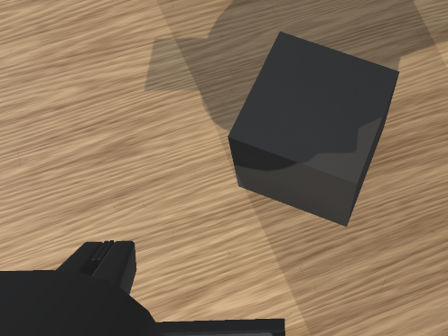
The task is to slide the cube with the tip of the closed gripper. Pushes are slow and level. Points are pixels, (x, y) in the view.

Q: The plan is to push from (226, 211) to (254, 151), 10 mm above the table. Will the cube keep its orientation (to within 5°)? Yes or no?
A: No
